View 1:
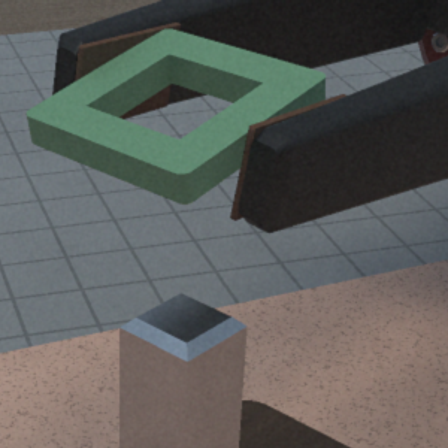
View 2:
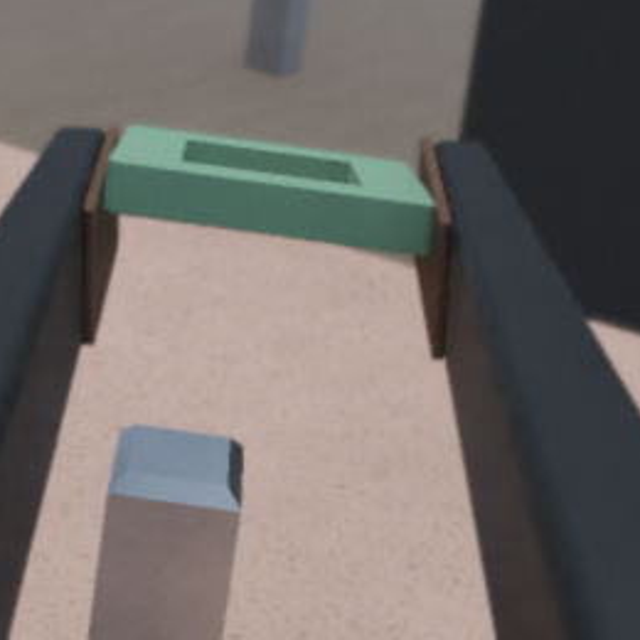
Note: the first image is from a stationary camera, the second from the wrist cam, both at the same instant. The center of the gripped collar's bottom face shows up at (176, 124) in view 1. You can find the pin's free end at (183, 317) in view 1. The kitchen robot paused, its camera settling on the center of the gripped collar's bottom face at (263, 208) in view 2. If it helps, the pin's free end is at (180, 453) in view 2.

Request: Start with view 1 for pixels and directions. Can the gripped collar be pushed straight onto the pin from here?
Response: No. Swing the gripped collar's back end 6 deg right and 8 deg away from the camera, pivoting on its bottom. Move the gripped collar 2.2 mm right and 6.0 mm towards the camera. Then guide it straight on.
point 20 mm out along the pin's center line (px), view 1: (187, 214)
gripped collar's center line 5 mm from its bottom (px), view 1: (174, 97)
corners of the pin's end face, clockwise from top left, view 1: (135, 317), (181, 293), (232, 316), (186, 343)
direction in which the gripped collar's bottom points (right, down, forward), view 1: [0.14, 0.75, 0.64]
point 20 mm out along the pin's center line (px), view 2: (202, 300)
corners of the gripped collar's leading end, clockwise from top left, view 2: (124, 167), (398, 205), (432, 258), (100, 212)
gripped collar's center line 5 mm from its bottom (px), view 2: (269, 166)
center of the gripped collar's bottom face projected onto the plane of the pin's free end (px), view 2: (224, 472)
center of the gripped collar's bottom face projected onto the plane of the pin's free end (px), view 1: (171, 299)
